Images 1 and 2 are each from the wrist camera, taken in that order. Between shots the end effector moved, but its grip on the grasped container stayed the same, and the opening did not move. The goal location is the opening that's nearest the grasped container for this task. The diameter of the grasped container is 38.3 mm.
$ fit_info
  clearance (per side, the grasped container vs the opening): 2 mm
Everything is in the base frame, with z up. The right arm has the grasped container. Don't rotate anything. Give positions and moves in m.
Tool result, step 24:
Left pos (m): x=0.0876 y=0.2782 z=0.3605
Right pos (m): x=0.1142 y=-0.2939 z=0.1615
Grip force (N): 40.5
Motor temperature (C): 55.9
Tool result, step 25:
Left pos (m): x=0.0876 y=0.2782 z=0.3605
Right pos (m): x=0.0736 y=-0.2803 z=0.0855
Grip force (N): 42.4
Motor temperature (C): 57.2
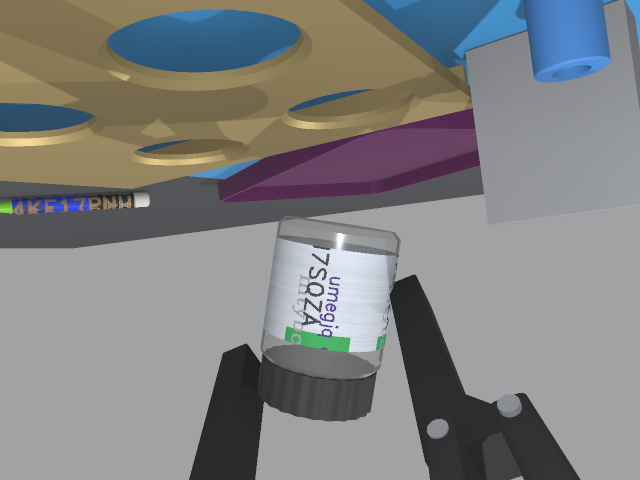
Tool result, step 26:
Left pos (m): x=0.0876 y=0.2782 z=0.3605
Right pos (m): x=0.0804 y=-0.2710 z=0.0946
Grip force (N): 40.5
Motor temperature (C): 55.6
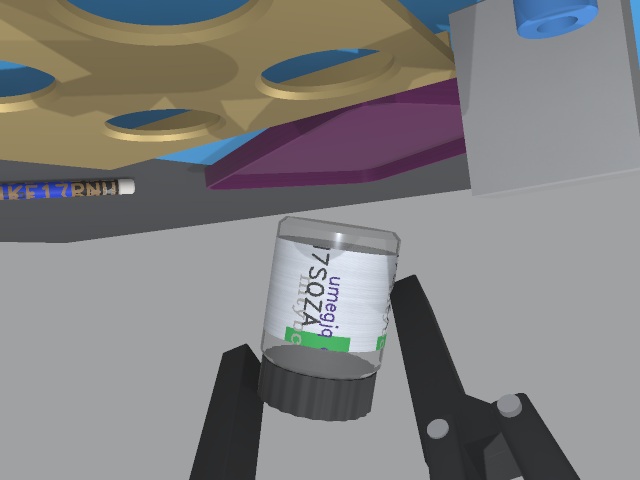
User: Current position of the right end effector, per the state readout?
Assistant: x=0.0804 y=-0.2710 z=0.0946
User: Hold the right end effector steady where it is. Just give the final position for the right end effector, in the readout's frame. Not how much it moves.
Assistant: x=0.0804 y=-0.2710 z=0.0946
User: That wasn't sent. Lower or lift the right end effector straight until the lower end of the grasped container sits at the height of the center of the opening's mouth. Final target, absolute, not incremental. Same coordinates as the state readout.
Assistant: x=0.0804 y=-0.2710 z=0.0480
